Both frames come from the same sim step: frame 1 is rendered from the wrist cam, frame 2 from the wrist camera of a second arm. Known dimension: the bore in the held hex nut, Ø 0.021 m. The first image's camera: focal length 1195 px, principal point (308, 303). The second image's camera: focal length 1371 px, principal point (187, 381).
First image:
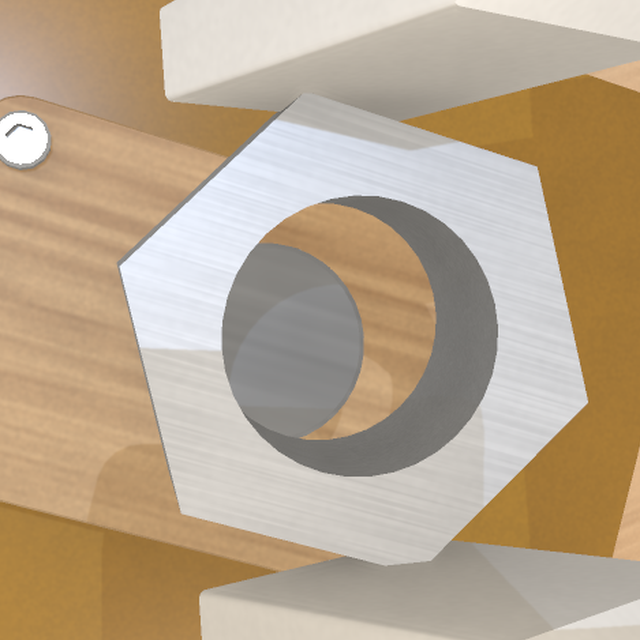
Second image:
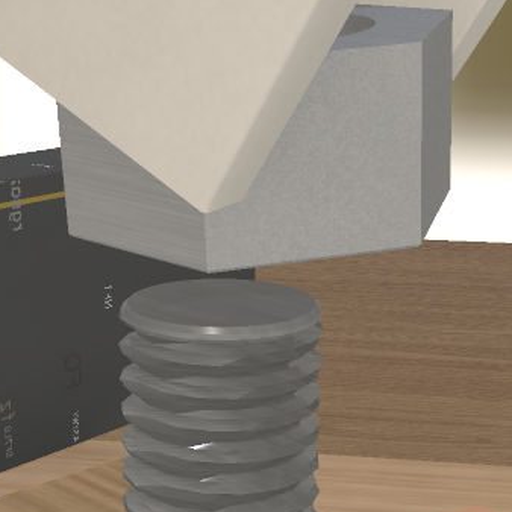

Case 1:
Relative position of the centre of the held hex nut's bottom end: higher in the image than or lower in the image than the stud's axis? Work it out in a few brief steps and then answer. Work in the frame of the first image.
Leading end at (320, 322), stud at (266, 343)
Gap along the axis ≈ 8.5 mm
Pushed straight on, it lands at (303, 324)
Its miss has a component of 19.3 px up in the image
Scale that way ≈ 10.54 px/mm
Offset = 19.3 / 10.54 = 1.8 mm
Answer: Higher

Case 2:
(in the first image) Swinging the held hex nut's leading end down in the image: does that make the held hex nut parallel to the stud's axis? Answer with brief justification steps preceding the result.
Leading end at (320, 322)
10 mm back along its center line: (343, 330)
If it were straight, that would be at (345, 319)
The difference has a component of 11.1 px down in the image
At about 12.51 px/mm, that's 11.1 / 12.51 = 0.9 mm
Its tail end leans asin(0.9 / 10) = 5° that way, so its leading end points up in the image
Answer: Yes
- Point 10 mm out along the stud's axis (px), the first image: (283, 342)
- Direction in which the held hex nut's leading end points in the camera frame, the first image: [-0.17, -0.05, 0.98]
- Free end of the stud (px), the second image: (221, 301)
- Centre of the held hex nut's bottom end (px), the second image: (264, 214)
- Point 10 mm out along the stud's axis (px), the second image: (222, 197)
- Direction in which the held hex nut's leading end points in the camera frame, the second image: [0.06, 0.93, 0.37]
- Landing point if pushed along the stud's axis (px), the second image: (263, 302)

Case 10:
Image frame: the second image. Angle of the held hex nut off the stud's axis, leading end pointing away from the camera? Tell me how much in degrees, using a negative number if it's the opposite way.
4

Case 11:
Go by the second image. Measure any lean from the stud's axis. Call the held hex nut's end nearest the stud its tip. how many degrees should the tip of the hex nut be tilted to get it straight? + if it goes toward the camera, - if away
+4°
